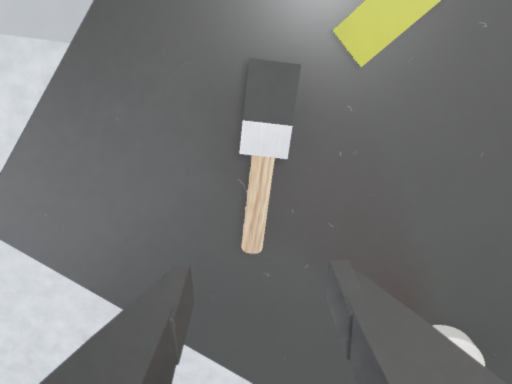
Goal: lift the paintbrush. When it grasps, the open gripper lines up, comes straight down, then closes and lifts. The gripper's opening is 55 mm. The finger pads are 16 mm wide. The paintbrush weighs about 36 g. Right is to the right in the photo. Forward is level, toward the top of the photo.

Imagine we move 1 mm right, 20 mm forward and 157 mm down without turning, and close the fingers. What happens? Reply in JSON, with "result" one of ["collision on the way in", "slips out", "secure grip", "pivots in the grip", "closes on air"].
{"result": "secure grip"}

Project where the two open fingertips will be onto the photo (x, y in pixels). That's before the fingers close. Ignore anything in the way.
(223, 151) and (292, 149)

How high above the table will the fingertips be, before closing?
7 mm

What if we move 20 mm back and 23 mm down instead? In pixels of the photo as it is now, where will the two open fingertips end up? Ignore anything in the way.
(202, 293) and (315, 289)

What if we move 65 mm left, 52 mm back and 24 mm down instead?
(80, 345) and (186, 342)

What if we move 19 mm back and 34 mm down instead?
(205, 277) and (311, 274)

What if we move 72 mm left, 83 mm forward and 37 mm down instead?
(26, 69) and (154, 65)

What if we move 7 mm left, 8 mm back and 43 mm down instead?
(193, 251) and (297, 248)

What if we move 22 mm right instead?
(246, 284) and (380, 280)

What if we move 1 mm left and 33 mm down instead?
(200, 247) and (312, 243)

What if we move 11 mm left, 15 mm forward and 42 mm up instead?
(130, 323) and (322, 317)
